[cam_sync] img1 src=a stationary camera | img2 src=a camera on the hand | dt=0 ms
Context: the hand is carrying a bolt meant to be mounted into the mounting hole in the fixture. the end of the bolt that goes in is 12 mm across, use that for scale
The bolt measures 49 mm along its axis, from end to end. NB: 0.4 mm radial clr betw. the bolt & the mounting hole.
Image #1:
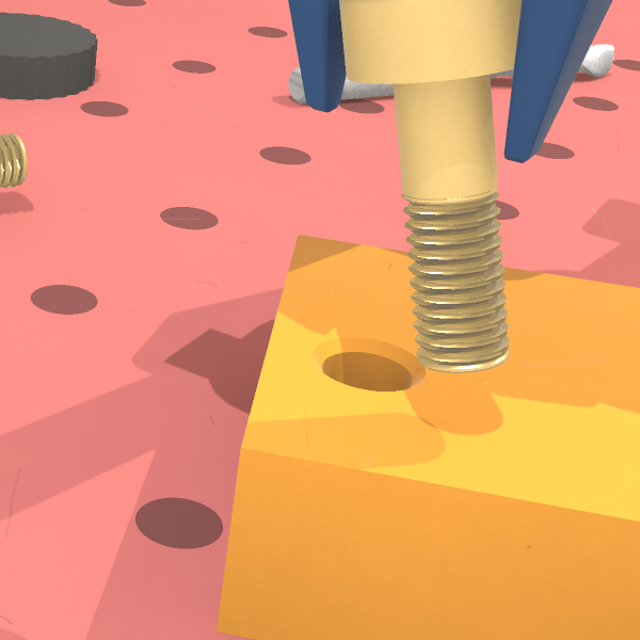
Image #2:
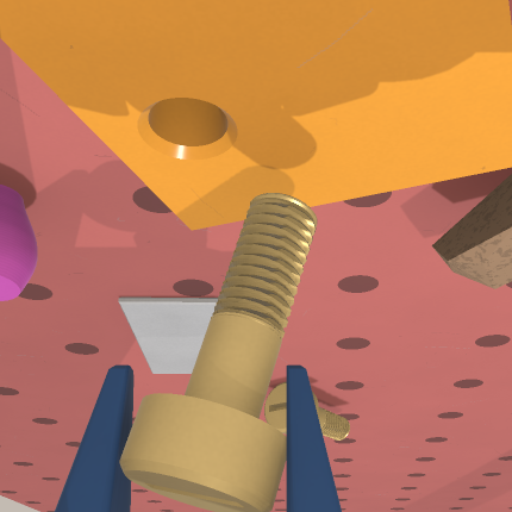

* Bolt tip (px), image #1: (463, 358)
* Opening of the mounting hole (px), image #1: (368, 363)
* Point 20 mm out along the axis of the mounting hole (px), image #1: (390, 233)
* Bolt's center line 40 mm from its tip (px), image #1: (438, 49)
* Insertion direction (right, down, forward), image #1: [-0.07, 0.92, 0.39]
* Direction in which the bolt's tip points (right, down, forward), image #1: [0.13, 0.96, 0.23]
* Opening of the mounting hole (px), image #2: (187, 130)
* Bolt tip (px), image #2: (284, 212)
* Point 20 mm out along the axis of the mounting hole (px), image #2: (181, 241)
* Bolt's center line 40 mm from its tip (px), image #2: (211, 438)
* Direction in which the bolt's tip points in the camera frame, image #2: [0.27, -0.89, 0.37]
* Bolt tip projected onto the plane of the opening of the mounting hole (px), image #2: (284, 162)
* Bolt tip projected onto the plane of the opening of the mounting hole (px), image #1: (450, 424)
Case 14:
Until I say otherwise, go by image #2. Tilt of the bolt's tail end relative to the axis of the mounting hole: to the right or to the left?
Left
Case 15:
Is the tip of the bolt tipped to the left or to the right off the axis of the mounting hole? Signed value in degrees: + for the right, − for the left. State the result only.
+15
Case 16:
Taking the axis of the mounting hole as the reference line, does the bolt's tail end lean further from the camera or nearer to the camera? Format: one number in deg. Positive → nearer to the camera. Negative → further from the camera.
0
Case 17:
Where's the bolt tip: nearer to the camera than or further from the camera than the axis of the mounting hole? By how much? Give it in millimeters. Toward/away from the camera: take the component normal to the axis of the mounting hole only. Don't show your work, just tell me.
Further, 7.4 mm
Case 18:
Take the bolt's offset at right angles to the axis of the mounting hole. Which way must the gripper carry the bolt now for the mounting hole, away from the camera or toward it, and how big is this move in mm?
Toward the camera, 7.4 mm.
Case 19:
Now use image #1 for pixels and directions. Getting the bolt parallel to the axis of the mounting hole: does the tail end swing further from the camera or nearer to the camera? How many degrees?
Nearer, 6°
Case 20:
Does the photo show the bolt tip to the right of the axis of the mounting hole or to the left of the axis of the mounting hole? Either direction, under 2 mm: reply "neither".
Right
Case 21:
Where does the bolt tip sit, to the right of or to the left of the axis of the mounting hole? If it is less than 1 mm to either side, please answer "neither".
Right
